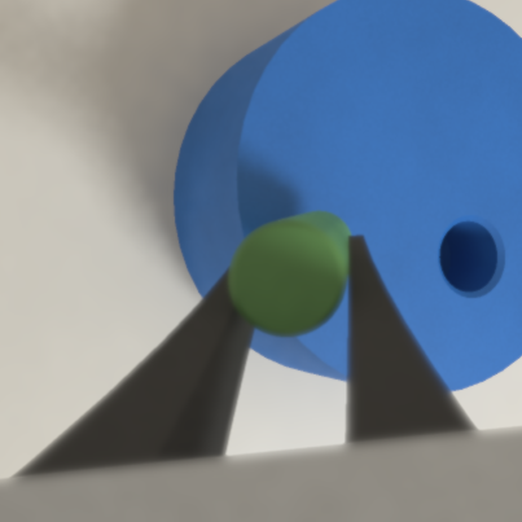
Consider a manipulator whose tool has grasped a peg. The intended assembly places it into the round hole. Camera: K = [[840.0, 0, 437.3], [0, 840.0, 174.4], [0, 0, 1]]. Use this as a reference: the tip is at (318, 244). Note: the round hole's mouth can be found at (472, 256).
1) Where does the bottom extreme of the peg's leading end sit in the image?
(320, 274)
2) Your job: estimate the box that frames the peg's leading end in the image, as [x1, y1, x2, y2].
[288, 214, 348, 274]
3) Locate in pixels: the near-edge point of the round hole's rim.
(442, 257)
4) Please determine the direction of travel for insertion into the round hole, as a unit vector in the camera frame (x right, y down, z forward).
[-0.54, 0.10, 0.83]
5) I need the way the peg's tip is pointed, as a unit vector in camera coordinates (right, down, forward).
[-0.09, 0.03, 1.00]
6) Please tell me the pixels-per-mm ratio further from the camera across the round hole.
3.0
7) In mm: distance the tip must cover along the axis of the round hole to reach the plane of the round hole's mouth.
9.8 mm
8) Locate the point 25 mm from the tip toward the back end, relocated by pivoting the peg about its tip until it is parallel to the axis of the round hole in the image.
(370, 240)
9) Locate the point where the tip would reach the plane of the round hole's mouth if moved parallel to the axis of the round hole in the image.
(301, 245)
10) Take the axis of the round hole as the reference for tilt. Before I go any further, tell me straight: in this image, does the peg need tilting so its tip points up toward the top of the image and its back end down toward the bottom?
No
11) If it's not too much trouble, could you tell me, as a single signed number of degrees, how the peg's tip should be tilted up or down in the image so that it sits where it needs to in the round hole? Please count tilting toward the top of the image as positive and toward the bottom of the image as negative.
-4°
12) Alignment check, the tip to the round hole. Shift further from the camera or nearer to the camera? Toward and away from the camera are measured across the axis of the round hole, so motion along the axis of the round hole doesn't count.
Further
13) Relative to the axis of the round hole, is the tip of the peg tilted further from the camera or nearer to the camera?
Further
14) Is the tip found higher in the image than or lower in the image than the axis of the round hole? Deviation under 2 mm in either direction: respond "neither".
Higher
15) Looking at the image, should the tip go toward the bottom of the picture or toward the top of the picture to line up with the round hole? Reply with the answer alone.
Down
